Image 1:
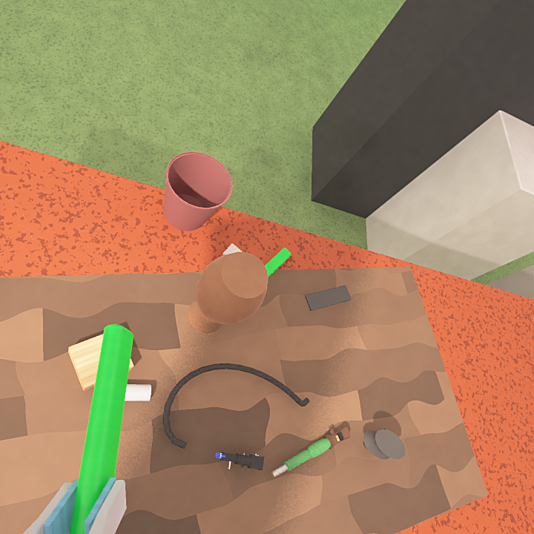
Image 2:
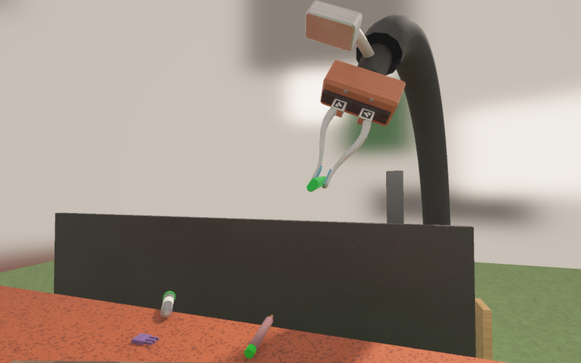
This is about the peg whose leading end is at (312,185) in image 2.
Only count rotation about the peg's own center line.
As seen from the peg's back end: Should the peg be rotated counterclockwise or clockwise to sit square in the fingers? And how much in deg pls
12.1° clockwise

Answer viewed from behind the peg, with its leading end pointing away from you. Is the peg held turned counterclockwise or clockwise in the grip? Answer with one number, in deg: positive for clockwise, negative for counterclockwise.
-12.1

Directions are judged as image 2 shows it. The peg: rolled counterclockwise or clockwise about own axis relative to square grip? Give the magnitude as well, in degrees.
12.1° clockwise

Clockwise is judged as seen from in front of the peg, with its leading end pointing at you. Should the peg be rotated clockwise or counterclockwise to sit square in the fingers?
Counterclockwise
